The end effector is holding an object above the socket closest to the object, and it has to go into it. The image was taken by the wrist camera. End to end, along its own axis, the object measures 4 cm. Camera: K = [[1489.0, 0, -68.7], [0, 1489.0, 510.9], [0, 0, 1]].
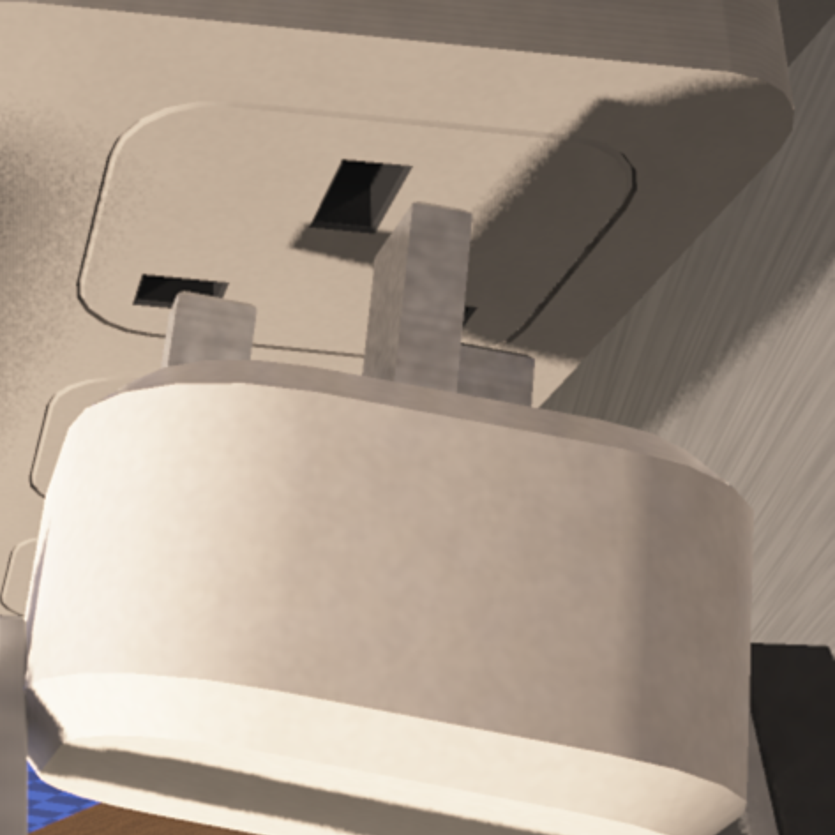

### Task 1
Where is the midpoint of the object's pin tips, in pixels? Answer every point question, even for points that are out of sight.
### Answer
(387, 278)
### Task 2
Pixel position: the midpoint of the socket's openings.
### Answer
(332, 248)
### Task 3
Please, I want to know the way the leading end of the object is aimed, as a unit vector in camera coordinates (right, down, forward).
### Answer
[0.18, -0.94, 0.29]
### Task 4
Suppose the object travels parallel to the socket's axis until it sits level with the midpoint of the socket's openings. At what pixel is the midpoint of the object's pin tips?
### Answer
(384, 163)
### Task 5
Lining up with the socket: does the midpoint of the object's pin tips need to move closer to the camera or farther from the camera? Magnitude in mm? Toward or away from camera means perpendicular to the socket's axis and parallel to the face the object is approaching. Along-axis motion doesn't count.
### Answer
11.4 mm farther
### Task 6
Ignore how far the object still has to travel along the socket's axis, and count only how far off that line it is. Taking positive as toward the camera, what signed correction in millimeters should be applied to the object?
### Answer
-11.4 mm
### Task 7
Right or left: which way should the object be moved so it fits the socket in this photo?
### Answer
left
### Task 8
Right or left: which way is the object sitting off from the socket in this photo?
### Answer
right
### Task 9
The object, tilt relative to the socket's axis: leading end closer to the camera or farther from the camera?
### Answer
Closer
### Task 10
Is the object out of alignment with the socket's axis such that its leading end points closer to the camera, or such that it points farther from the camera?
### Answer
Closer
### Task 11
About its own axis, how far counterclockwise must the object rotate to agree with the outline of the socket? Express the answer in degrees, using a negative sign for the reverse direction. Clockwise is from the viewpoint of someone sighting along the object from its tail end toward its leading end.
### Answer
0
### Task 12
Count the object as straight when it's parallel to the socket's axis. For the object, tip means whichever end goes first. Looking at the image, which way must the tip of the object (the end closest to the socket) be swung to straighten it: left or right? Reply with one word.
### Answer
left
